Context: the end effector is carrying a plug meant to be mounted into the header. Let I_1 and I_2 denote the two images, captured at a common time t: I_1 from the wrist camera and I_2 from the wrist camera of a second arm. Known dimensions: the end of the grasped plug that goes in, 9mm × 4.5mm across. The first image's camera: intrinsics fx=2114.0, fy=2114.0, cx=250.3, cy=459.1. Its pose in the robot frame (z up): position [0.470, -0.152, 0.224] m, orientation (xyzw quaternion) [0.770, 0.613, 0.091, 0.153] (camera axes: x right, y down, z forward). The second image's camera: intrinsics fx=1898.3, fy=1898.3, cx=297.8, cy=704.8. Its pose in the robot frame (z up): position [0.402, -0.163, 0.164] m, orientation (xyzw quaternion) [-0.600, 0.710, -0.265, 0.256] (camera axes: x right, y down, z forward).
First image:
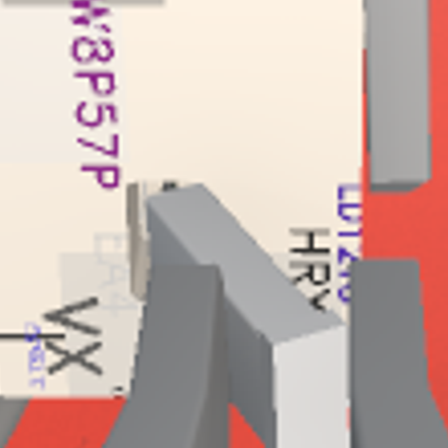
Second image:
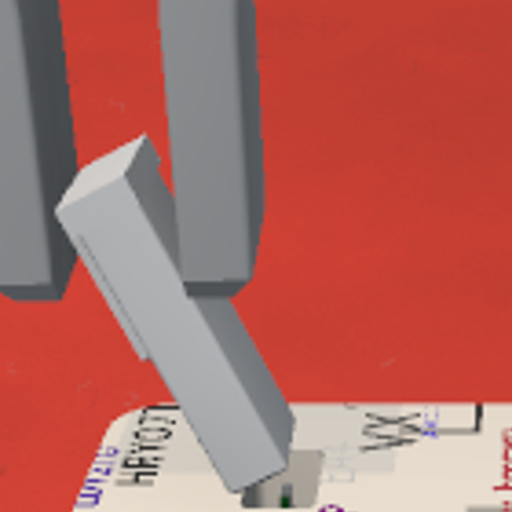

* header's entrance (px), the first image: x=164, y=242
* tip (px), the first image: x=177, y=243
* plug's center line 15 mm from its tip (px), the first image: x=266, y=349
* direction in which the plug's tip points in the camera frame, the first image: [-0.41, -0.53, 0.74]
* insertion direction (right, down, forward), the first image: [0.03, -0.58, 0.82]
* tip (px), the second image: x=265, y=458
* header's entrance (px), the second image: x=283, y=477
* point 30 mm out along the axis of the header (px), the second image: x=263, y=32
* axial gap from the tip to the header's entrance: 2.0 mm
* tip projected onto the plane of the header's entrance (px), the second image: x=266, y=484
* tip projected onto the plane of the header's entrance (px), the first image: x=179, y=229
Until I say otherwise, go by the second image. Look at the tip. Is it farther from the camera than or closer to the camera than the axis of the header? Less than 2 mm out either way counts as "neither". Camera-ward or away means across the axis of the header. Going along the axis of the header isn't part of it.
neither
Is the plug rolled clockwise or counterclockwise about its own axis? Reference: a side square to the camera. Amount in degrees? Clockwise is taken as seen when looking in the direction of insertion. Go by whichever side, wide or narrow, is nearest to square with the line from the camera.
15.1 deg clockwise
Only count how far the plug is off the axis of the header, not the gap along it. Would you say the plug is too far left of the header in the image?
Yes
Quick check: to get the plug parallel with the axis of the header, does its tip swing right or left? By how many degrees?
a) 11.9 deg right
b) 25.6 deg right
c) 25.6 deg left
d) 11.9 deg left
c
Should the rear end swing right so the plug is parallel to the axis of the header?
yes
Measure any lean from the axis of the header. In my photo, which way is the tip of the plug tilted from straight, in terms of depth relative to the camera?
Toward the camera
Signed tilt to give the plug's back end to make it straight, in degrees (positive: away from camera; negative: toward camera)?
-4.5°
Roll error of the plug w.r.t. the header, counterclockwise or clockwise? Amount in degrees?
2.0 deg counterclockwise
